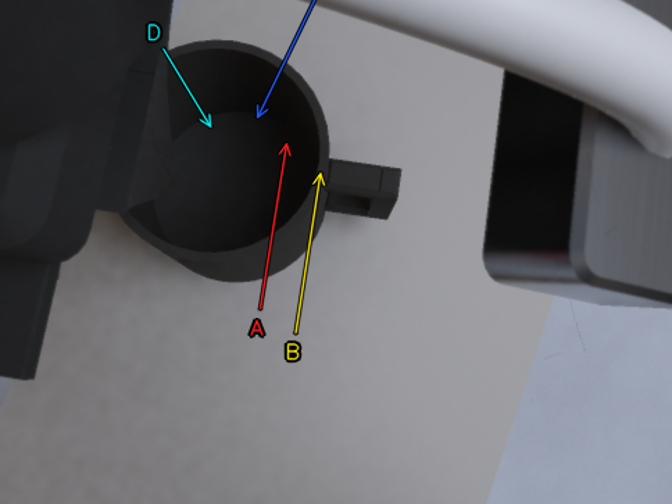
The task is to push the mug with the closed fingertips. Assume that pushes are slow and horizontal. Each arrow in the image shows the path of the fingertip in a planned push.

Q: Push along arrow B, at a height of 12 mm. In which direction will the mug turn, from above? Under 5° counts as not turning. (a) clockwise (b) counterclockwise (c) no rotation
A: b
